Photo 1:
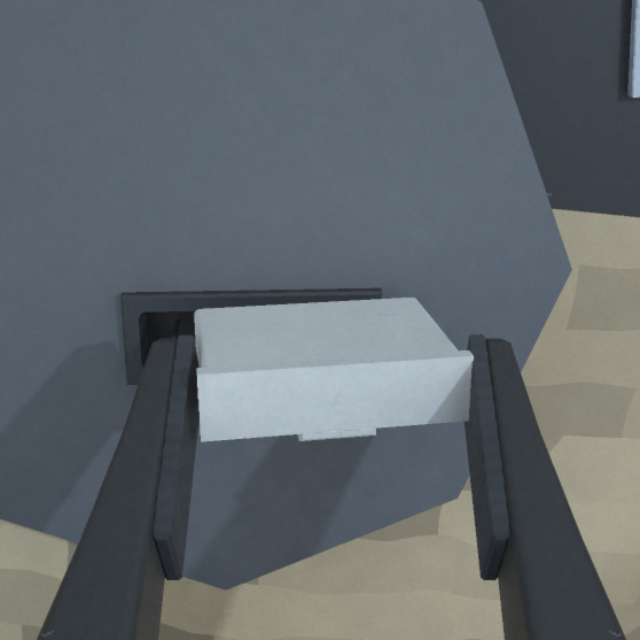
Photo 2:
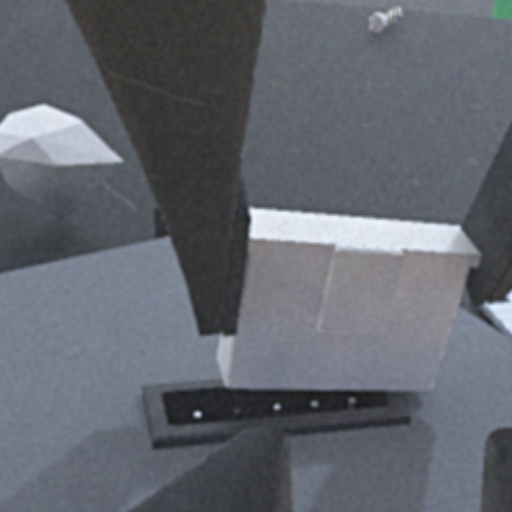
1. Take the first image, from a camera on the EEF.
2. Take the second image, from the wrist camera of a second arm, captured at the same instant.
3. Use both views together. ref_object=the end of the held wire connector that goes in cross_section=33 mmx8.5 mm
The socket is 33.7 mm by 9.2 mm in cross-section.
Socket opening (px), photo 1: (253, 339)
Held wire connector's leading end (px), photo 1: (307, 329)
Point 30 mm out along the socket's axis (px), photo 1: (250, 421)
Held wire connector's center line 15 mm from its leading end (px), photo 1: (325, 369)
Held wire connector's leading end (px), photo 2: (326, 374)
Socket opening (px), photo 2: (277, 398)
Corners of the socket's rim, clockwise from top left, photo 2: (160, 391), (373, 373), (391, 406), (168, 427)
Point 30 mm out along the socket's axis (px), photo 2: (287, 213)
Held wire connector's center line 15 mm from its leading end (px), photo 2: (346, 289)
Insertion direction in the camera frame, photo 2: [-0.10, 0.83, 0.54]
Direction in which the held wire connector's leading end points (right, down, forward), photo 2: [-0.22, 0.82, 0.53]
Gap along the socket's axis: 2.2 mm
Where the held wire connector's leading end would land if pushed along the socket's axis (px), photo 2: (325, 386)
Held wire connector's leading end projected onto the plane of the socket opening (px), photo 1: (307, 324)

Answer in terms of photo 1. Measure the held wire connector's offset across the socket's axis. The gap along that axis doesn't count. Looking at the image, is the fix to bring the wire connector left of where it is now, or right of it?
The fix is to bring it left.

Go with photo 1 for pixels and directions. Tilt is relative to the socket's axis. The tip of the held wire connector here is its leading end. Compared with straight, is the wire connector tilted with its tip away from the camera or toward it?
It's tilted with its tip toward the camera.

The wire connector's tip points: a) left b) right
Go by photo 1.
a

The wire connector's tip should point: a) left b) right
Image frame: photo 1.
b

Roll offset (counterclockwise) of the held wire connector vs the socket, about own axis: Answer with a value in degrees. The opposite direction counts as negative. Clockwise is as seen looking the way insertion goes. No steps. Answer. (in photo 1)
0

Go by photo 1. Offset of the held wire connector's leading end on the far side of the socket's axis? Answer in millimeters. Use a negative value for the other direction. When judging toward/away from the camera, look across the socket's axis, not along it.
-1.9
